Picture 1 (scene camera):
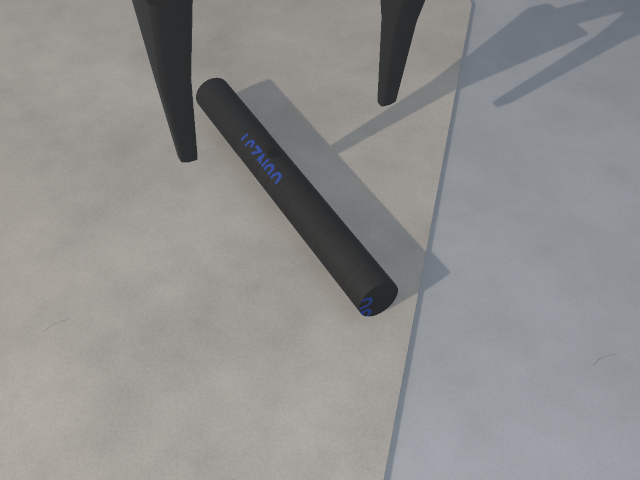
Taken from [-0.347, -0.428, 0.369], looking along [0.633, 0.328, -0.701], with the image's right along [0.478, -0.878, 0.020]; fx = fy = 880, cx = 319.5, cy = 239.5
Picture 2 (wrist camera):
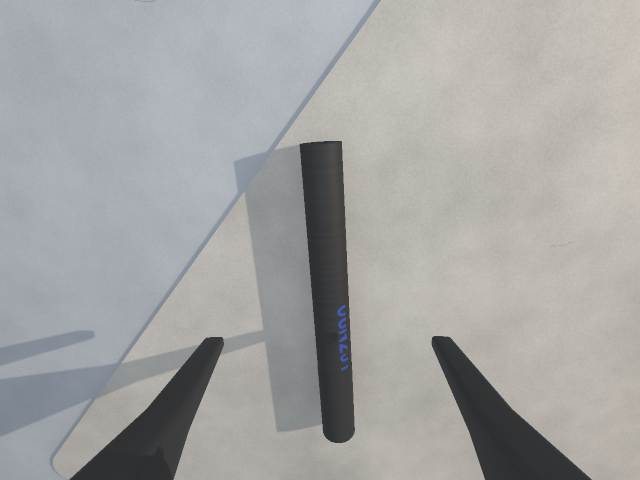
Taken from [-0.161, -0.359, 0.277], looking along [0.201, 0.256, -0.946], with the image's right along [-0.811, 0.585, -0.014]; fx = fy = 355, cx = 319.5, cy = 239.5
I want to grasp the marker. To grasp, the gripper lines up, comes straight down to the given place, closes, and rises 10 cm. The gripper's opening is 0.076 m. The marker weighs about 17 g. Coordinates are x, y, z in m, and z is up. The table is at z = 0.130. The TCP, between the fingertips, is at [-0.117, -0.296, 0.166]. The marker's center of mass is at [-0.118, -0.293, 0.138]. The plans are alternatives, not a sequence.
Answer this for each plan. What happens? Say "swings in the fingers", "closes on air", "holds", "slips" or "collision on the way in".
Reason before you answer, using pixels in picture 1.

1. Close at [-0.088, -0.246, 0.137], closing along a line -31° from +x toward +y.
Open fingertips: [144, 138] and [300, 87]
Their height above the table: 0.007 m
Way in: clear.
The fingers overlap it by 0.009 m from their tips.
Width at the pads: 0.015 m
Once gripped, the pads press on it head-on.
Weight: about 17 g
Center of mass: [285, 183], 0.056 m horizontally from the middle of where it's gripped
The pads can hold that.
Answer: holds

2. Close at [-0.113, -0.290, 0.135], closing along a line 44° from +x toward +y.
Open fingertips: [264, 125] and [309, 244]
Their height above the table: 0.005 m
Way in: a finger hits the marker at [314, 227].
Answer: collision on the way in

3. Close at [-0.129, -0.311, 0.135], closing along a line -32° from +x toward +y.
Open fingertips: [221, 253] and [393, 189]
Their height above the table: 0.005 m
Way in: clear.
The fingers overlap it by 0.011 m from their tips.
Width at the pads: 0.015 m
Once gripped, the pads press on it head-on.
Weight: about 17 g
Center of mass: [285, 183], 0.021 m horizontally from the middle of where it's gripped
The pads can hold that.
Answer: holds

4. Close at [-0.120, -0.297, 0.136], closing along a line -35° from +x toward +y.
Open fingertips: [201, 221] and [374, 167]
Their height above the table: 0.006 m
Way in: clear.
The fingers overlap it by 0.010 m from their tips.
Width at the pads: 0.015 m
Once gripped, the pads press on it head-on.
Weight: about 17 g
Center of mass: [285, 183], 0.004 m horizontally from the middle of where it's gripped
The pads can hold that.
Answer: holds

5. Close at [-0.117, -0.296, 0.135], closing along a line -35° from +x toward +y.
Open fingertips: [202, 218] and [374, 165]
Their height above the table: 0.005 m
Way in: clear.
The fingers overlap it by 0.011 m from their tips.
Width at the pads: 0.015 m
Once gripped, the pads press on it head-on.
Weight: about 17 g
Center of mass: [285, 183], 0.002 m horizontally from the middle of where it's gripped
The pads can hold that.
Answer: holds

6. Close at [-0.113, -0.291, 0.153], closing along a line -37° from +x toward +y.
Open fingertips: [193, 171] and [372, 123]
Their height above the table: 0.023 m
Way in: clear.
Between the pads: nothing. They close 0.007 m short of it.
Answer: closes on air
